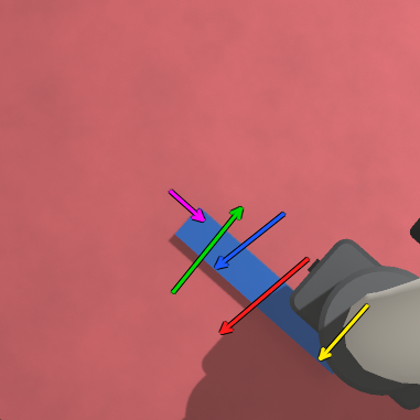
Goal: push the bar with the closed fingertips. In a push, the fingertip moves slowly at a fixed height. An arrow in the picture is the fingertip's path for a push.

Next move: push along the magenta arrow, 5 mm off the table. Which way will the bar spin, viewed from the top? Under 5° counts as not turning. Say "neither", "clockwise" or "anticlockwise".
neither
